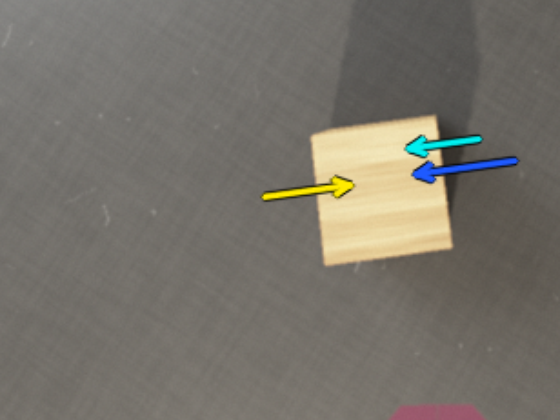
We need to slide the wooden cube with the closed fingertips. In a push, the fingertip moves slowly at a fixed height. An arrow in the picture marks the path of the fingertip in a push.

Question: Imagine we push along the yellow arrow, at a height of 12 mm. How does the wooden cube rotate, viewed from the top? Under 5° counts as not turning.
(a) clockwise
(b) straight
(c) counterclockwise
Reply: b

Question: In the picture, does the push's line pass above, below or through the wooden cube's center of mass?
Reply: Through it

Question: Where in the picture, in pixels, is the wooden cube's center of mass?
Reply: (385, 183)
